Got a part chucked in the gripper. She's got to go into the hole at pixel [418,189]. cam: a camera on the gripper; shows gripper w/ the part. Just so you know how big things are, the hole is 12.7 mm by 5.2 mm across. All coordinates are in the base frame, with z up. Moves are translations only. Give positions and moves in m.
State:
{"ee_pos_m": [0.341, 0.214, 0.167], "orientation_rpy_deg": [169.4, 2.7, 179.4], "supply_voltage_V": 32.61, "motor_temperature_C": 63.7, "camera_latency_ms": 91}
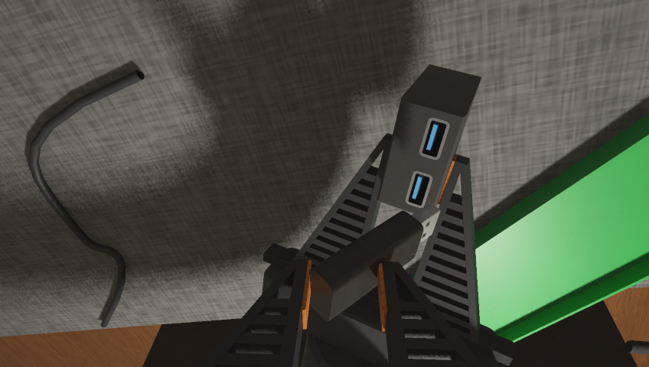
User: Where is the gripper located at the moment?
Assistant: [0.341, 0.214, 0.167]
